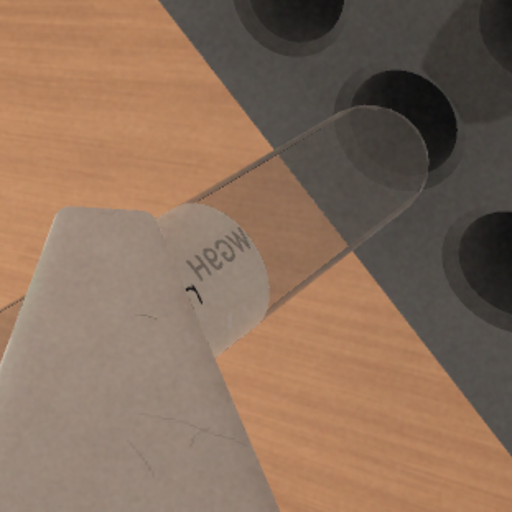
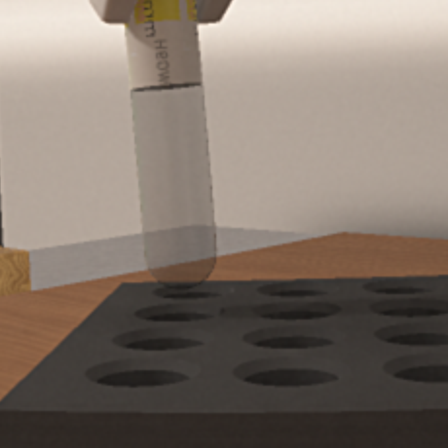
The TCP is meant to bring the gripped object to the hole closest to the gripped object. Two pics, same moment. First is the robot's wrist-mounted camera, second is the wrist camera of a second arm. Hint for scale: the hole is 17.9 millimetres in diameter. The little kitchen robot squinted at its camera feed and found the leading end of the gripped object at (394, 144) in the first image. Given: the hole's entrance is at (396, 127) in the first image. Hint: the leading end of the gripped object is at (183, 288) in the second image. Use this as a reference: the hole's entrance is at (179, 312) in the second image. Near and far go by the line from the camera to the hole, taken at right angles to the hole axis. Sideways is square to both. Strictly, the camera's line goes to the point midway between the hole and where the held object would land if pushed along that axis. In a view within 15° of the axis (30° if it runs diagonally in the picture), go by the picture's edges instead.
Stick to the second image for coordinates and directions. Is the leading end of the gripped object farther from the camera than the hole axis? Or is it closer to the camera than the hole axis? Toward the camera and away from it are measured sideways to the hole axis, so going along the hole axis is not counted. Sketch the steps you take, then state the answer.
The second image: leading end at (183, 288), hole at (179, 312)
The first image: leading end at (394, 144), hole at (396, 127)
Let g be the gap along the axis, d the offset away from the second image's camera, and s the offset to the right in the second image
s ≈ 1.2 mm
In the second image it looks 5.5 mm out along the axis: 0.98 g + 0.2 d = 5.5
In the first image it looks 1.9 mm across the axis (down is positive): -1.0 d - 0.09 s = 1.9
Solving: g = 6.0 mm, d = -2.0 mm
Answer: closer
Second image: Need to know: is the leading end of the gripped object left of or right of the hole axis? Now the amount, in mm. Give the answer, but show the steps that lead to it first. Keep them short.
Leading end at (183, 288), hole at (179, 312)
Gap along the axis ≈ 6.0 mm
Pushed straight in, it lands at (184, 313)
Its miss has a component of 4.9 px right
Scale that way ≈ 4.21 px/mm
Offset = 4.9 / 4.21 = 1.2 mm
Answer: right, 1.2 mm
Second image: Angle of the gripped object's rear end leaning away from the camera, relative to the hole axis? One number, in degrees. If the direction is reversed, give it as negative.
3
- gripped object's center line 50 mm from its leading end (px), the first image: (196, 278)
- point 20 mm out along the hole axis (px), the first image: (340, 171)
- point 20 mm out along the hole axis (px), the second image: (176, 228)
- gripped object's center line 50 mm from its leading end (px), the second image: (165, 76)
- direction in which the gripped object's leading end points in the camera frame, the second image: [0.09, 1.00, 0.02]
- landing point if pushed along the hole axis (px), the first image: (410, 131)
